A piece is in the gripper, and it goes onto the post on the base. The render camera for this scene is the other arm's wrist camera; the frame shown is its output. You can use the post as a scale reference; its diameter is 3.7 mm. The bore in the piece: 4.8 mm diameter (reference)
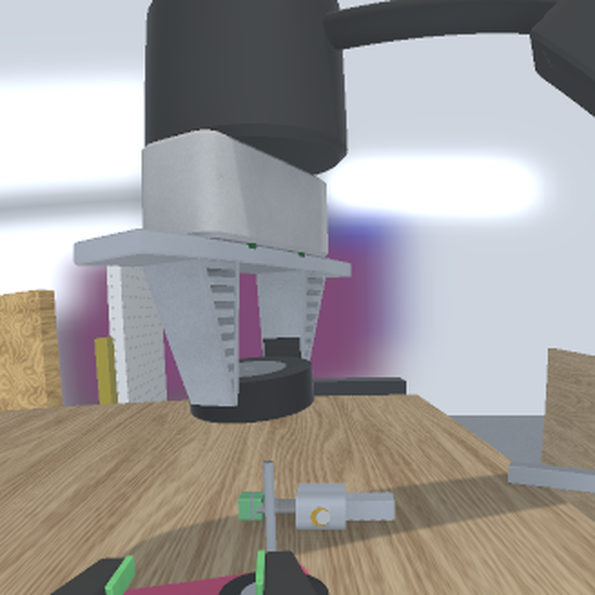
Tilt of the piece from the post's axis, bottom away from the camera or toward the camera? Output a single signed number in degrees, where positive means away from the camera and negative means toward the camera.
5.5
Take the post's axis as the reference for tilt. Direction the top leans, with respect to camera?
Toward the camera.
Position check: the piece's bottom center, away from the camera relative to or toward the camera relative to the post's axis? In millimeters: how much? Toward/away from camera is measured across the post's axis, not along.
Can't tell exactly from this view: somewhere between 2.0 mm toward and 9.0 mm away. A closer look or another angle would help.
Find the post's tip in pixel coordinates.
(268, 461)
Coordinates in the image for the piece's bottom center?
(252, 405)
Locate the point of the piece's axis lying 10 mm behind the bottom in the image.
(249, 377)
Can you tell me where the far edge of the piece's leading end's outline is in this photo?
(252, 391)
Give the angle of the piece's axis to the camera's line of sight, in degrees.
75.2°
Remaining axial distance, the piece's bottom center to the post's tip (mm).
20.5 mm
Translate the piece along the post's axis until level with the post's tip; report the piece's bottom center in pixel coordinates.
(254, 462)
